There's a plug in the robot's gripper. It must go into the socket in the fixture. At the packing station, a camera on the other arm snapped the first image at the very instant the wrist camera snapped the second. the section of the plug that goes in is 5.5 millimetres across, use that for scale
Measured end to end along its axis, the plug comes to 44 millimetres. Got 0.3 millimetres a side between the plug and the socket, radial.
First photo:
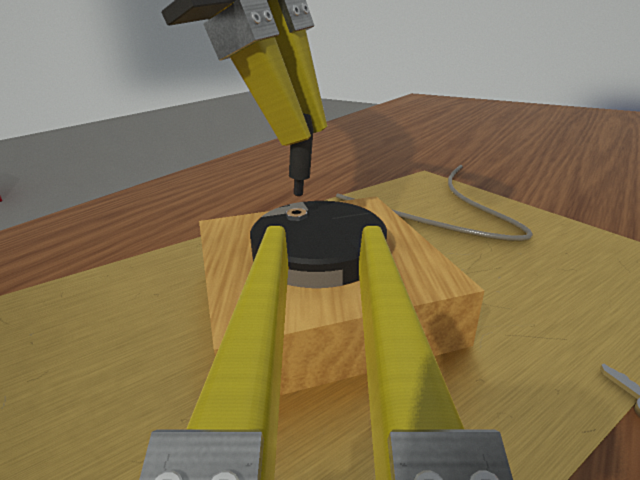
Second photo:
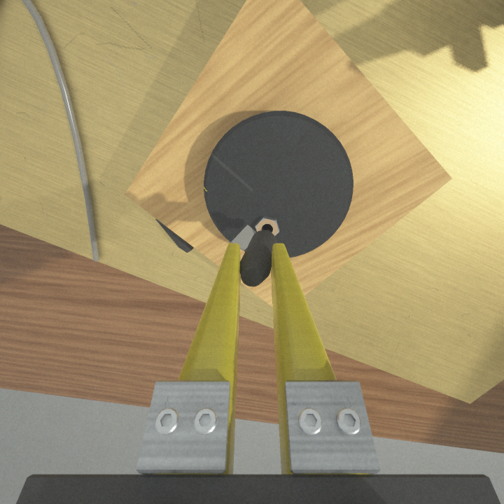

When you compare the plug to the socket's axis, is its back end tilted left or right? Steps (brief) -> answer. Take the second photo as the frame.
Tip at (267, 234)
30 mm back along its center line: (257, 260)
If it were straight, that would be at (263, 265)
The difference has a component of 5.9 px left
At about 2.54 px/mm, that's 5.9 / 2.54 = 2.3 mm
Its back end leans asin(2.3 / 30) = 4° that way, so its tip points right
Answer: Left
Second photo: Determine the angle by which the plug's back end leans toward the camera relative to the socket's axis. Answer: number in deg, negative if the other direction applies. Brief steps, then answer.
If it were straight, the plug would be seen about 24° from end-on
It's seen about 21° from end-on
Its back end leans 24 - 21 = 3° toward the camera, so its tip points away from the camera
Answer: 3
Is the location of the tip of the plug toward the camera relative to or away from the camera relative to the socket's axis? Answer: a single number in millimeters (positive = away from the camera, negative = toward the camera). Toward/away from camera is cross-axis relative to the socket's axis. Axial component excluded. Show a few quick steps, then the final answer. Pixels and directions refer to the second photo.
The second photo: tip at (267, 234), socket at (267, 229)
The first photo: tip at (298, 195), socket at (296, 212)
Let g be the gap along the axis, d the offset away from the second photo's camera, and s the offset to the right in the second photo
s ≈ 0.2 mm
In the second photo it looks 2.5 mm out along the axis: 0.4 g + 0.92 d = 2.5
In the first photo it looks 9.6 mm out along the axis: 0.91 g + 0.27 d - 0.31 s = 9.6
Solving: g = 11.3 mm, d = -2.2 mm
Answer: -2.2
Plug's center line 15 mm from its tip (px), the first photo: (299, 169)
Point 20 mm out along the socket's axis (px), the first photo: (294, 179)
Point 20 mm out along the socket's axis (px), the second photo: (265, 246)
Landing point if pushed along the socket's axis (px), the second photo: (268, 225)
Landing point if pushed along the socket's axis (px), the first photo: (299, 213)
